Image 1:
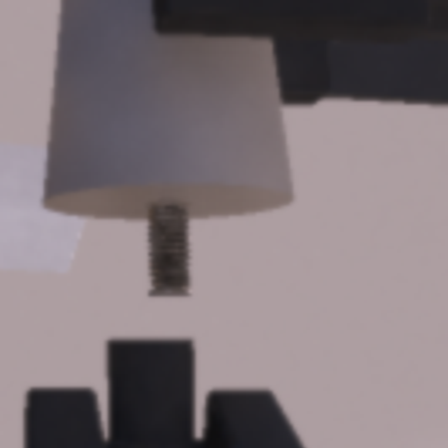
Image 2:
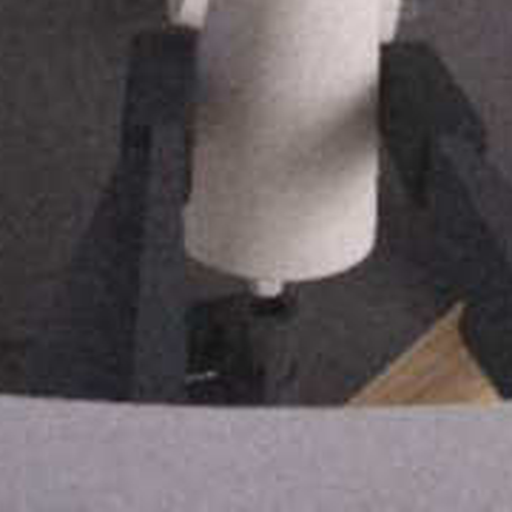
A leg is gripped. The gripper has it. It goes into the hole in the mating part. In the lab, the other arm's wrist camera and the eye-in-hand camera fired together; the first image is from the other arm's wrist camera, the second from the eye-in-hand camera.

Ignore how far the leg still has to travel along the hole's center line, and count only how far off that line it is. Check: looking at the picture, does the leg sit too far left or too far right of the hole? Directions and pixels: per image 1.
Too far right
